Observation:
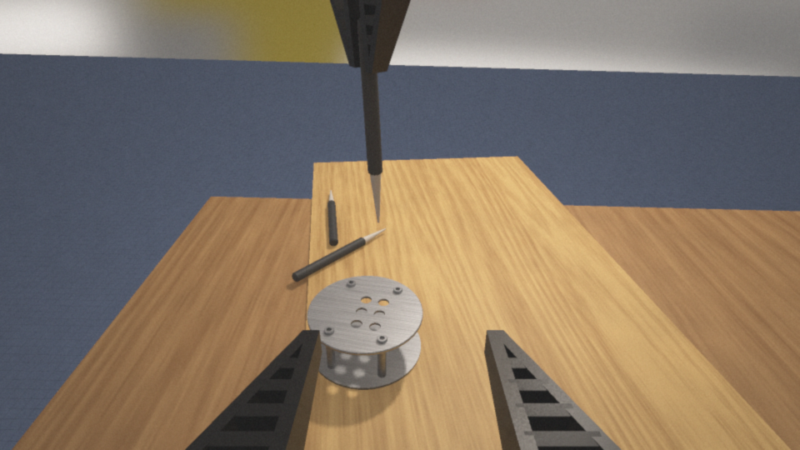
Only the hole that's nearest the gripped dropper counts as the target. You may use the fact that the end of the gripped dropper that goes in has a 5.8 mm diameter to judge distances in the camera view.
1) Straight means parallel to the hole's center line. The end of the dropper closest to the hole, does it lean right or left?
It leans right.

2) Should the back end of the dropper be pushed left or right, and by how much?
Right, 3.3°

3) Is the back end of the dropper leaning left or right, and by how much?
Left, 3.3°

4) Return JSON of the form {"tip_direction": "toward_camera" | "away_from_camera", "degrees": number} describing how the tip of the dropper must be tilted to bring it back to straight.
{"tip_direction": "away_from_camera", "degrees": 4.5}

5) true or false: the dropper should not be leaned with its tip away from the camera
false
